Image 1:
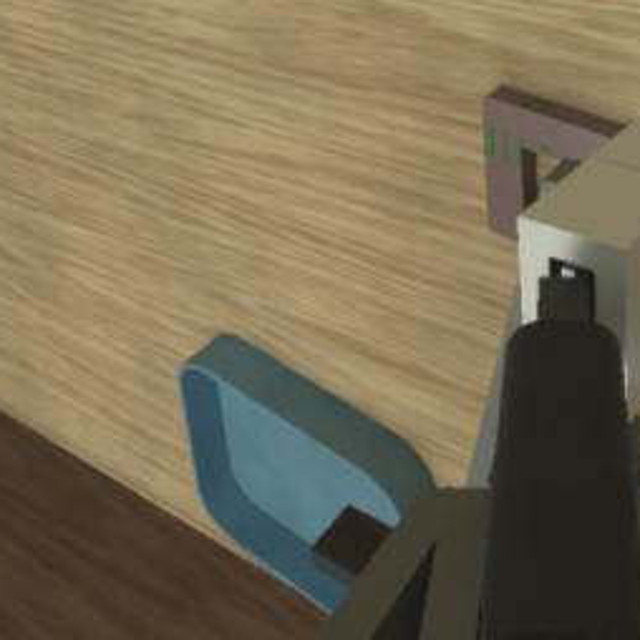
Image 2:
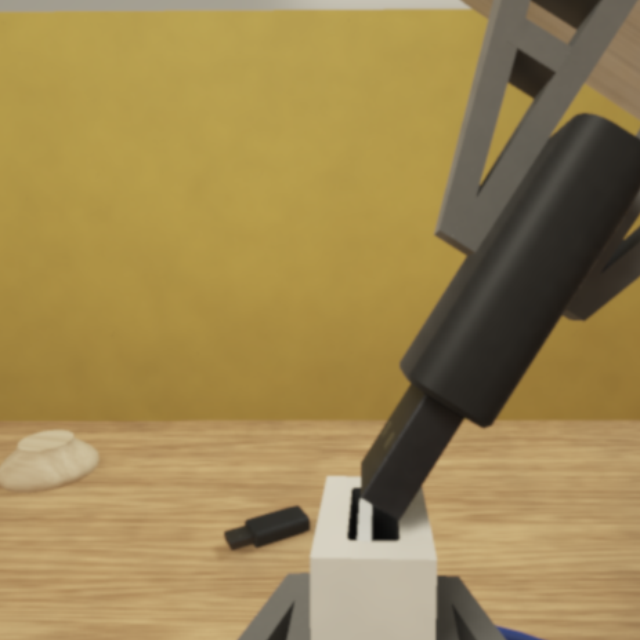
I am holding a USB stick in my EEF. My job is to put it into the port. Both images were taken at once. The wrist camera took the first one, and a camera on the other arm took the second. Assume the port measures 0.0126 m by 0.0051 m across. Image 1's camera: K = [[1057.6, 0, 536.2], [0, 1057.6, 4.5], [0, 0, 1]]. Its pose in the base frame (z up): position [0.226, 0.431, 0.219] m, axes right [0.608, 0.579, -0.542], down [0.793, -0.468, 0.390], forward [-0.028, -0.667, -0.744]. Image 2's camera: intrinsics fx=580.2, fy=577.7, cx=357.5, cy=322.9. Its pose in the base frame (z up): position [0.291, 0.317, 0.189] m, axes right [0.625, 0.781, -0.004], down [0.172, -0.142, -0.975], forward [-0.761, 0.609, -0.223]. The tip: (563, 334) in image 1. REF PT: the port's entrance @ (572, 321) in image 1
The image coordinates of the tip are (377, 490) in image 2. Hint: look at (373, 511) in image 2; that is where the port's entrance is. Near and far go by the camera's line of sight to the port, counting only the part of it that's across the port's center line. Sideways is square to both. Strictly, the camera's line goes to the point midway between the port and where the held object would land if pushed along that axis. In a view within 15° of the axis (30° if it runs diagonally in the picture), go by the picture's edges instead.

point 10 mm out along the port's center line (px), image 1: (511, 383)
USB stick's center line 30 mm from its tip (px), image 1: (563, 592)
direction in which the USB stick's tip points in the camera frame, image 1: [0.03, -0.24, 0.97]
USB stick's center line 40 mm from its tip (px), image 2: (581, 168)
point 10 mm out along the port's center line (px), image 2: (374, 420)
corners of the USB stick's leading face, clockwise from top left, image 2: (359, 464), (392, 484), (399, 522), (359, 498)
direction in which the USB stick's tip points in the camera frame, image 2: [-0.53, 0.85, 0.03]
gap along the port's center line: 0.002 m
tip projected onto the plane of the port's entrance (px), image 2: (377, 510)
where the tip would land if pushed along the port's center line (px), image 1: (576, 320)

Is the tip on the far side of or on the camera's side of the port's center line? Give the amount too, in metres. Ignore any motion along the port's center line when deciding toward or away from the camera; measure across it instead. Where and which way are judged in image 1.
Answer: 0.000 m

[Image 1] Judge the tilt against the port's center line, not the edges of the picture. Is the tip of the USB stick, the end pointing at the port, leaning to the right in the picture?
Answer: No

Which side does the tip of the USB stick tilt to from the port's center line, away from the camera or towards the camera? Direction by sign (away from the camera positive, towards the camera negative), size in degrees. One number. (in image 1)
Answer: 25

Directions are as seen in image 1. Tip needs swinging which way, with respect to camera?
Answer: Toward the camera.
